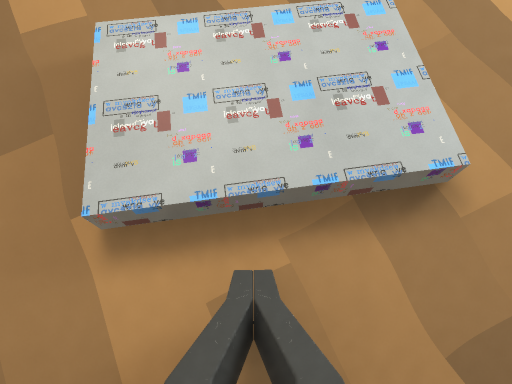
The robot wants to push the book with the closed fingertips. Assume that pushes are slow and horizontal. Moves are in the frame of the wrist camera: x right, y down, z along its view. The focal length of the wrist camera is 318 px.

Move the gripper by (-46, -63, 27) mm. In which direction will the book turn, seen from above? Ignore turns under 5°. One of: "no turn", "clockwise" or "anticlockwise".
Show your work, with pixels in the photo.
The push goes from (253, 289) to (165, 152).
In the photo, it goes mostly up.
The center of mass is at (262, 98).
The push's line passes left of the center of mass.
Pushing up, left of the center of mass, turns it clockwise.
Answer: clockwise

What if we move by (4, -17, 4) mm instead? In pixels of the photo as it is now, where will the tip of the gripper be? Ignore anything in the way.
(262, 250)
